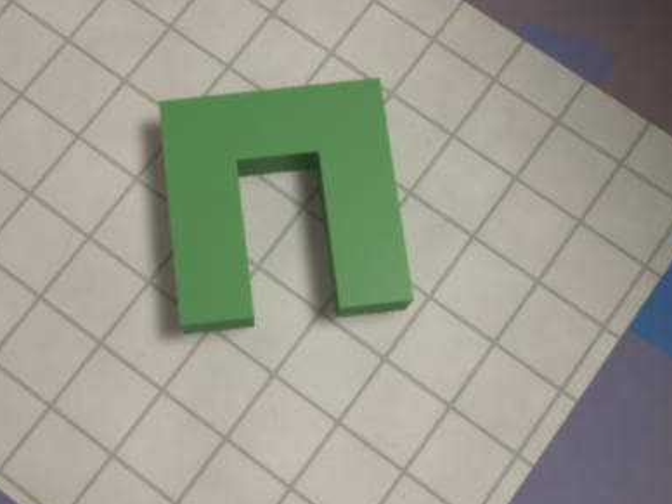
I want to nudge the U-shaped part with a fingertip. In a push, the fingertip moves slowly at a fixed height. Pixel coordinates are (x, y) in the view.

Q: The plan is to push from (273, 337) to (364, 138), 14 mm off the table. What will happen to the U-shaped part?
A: It slides, and turns counterclockwise by about 40° (seen from above).
